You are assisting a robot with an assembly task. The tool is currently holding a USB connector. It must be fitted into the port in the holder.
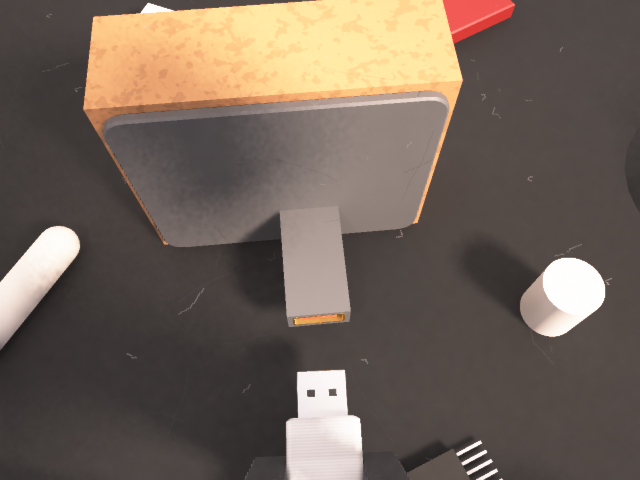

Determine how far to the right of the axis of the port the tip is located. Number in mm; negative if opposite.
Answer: -0.7
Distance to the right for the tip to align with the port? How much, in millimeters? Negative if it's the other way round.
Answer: 0.7
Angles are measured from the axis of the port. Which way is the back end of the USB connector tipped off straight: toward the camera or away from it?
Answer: The back end is tipped toward the camera.
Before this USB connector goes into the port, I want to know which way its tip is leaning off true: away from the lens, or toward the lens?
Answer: Away from the lens
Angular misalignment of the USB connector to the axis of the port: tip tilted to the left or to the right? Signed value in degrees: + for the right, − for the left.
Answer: 3
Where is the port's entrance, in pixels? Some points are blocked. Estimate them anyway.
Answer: (319, 319)
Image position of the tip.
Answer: (321, 373)
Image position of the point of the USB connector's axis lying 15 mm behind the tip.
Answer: (323, 434)
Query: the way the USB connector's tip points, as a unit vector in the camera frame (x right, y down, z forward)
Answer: [-0.04, -0.85, 0.52]
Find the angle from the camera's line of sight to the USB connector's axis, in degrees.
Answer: 72
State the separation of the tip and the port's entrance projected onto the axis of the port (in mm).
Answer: 14.0
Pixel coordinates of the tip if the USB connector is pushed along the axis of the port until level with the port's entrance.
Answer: (316, 319)
